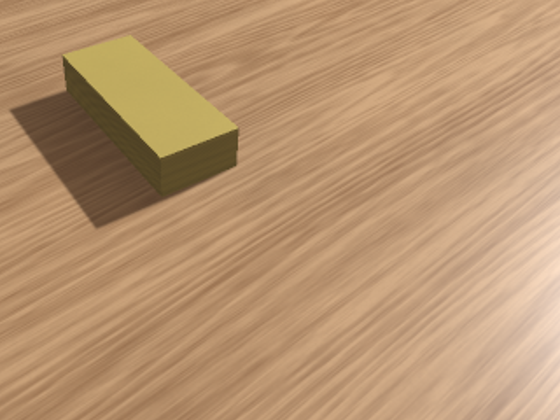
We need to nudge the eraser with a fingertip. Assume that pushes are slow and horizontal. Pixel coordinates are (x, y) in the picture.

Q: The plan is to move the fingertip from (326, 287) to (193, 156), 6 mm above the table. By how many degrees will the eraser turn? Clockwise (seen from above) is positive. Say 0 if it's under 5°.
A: 0
